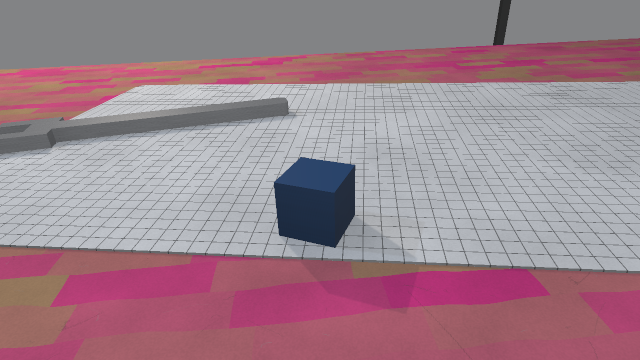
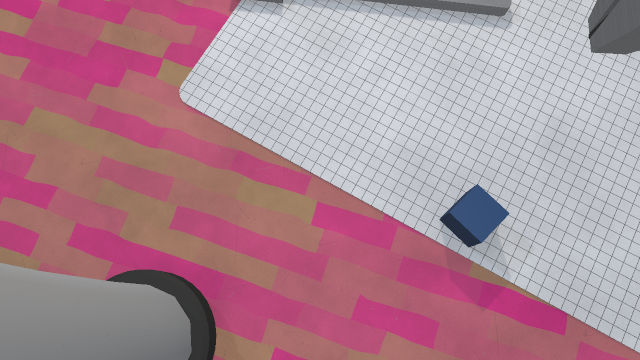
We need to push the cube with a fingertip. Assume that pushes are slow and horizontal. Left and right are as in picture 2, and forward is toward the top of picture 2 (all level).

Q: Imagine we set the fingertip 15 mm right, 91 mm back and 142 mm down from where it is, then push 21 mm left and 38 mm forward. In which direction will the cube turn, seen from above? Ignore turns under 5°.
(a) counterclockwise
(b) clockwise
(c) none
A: c
